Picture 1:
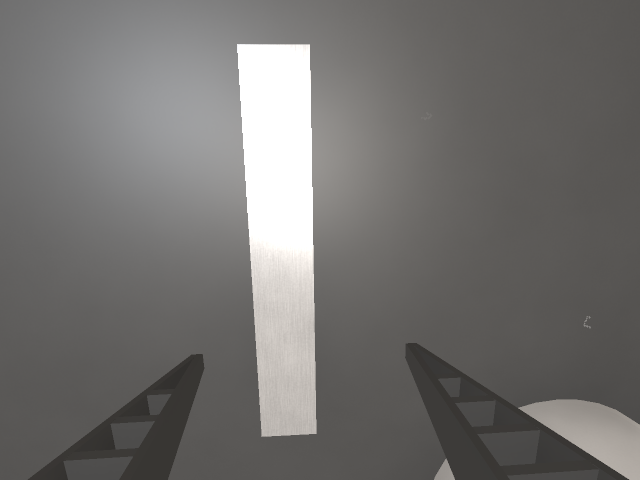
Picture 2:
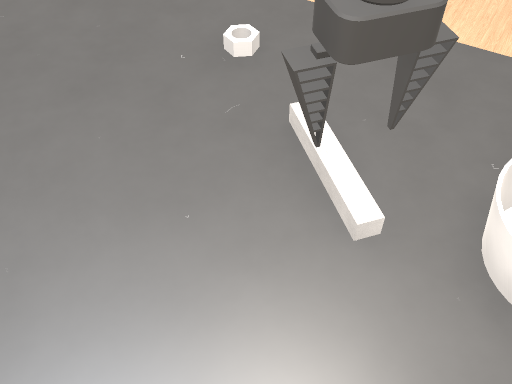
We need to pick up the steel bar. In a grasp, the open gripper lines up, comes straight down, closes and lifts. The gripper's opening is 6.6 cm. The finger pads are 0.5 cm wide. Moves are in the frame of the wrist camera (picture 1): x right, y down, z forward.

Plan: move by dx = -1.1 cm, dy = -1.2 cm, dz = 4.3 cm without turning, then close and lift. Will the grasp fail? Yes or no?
No

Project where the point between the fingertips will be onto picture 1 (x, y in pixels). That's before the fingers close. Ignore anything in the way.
(285, 298)

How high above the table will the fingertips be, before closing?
1.4 cm
